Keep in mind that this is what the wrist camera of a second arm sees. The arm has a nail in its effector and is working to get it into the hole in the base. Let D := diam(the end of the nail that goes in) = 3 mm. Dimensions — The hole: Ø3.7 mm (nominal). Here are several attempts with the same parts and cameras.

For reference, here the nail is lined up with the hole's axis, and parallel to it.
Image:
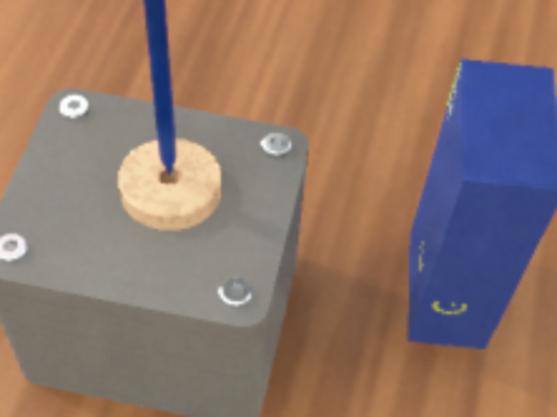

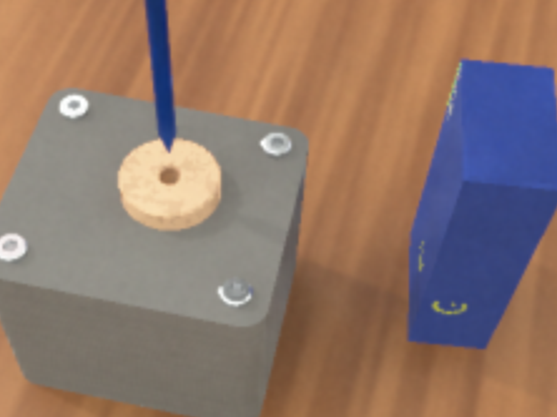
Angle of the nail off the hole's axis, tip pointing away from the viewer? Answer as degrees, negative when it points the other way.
0
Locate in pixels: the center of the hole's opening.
(169, 175)
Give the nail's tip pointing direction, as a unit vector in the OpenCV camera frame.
[-0.03, 0.51, 0.86]

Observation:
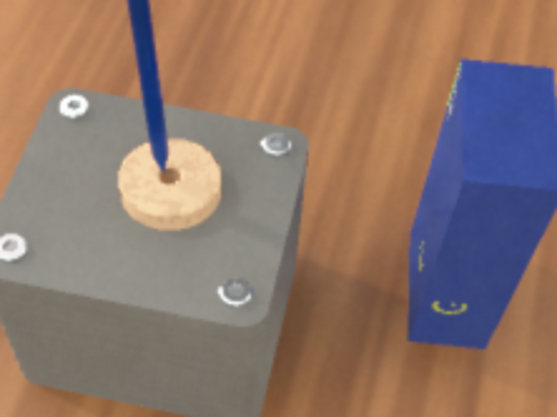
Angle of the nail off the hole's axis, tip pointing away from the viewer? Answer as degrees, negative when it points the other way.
-1
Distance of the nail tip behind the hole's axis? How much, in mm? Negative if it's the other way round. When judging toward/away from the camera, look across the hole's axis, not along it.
-0.3
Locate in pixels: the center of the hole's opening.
(169, 175)
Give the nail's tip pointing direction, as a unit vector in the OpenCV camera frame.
[0.00, 0.51, 0.86]

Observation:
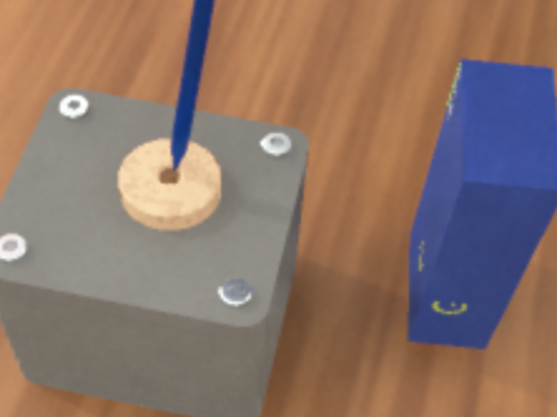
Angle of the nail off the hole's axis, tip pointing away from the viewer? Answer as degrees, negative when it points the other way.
-11
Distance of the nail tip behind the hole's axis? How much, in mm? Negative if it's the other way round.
0.8
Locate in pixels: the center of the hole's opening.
(169, 175)
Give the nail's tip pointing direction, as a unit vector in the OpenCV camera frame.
[-0.21, 0.66, 0.72]

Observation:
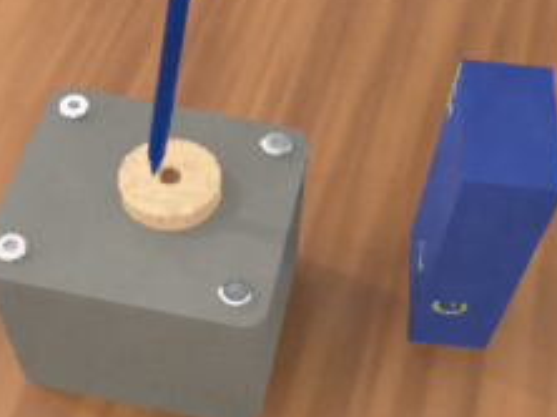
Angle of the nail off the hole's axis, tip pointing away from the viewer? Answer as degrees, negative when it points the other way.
-11
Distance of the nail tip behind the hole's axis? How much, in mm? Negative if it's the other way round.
-2.1
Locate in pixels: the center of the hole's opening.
(169, 175)
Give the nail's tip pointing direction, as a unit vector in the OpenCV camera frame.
[-0.21, 0.66, 0.72]

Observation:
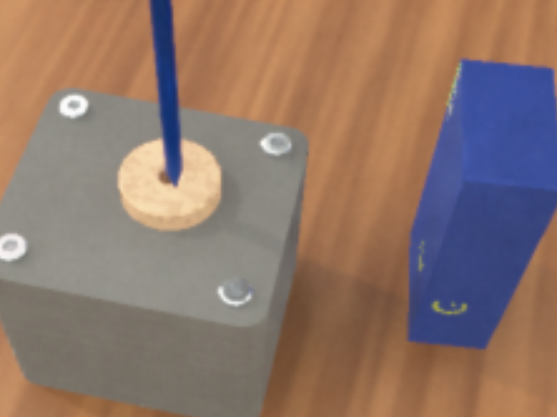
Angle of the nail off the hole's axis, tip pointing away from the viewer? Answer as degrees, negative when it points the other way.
0
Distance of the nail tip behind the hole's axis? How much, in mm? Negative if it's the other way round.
-2.8
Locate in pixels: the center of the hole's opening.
(169, 175)
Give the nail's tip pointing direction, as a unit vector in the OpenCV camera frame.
[-0.04, 0.50, 0.86]

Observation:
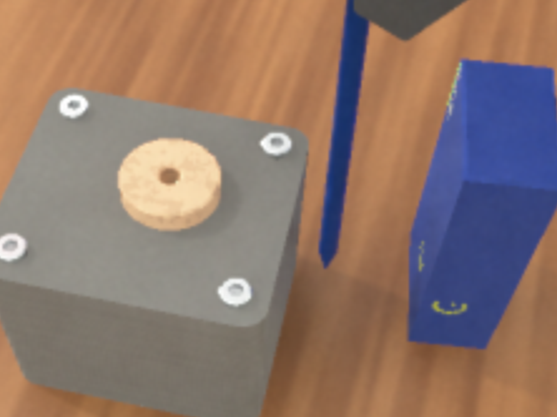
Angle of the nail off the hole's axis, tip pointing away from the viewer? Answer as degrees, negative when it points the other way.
-3
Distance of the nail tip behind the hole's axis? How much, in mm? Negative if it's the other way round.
-18.0
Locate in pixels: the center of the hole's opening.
(169, 175)
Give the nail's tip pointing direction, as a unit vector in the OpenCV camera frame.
[-0.02, 0.54, 0.84]

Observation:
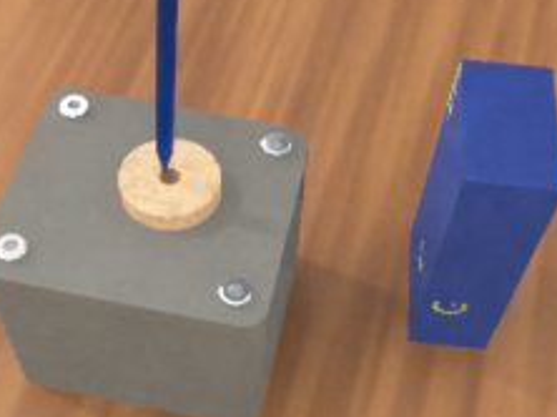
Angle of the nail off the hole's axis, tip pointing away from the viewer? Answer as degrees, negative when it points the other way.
-7
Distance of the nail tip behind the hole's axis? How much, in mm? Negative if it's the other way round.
-0.7
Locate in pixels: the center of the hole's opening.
(169, 175)
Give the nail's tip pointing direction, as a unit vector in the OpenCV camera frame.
[-0.10, 0.60, 0.79]
